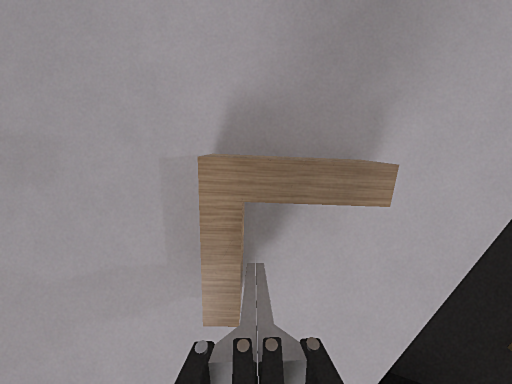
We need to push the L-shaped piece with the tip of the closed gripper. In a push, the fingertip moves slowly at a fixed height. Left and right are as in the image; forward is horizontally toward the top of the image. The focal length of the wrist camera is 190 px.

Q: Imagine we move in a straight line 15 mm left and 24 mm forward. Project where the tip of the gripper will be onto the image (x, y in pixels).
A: (230, 240)

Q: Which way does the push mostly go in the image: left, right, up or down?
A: up

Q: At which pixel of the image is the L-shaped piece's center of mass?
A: (260, 212)

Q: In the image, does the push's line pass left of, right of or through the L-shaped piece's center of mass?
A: Left of it

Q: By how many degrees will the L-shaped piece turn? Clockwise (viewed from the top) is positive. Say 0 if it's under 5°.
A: 15
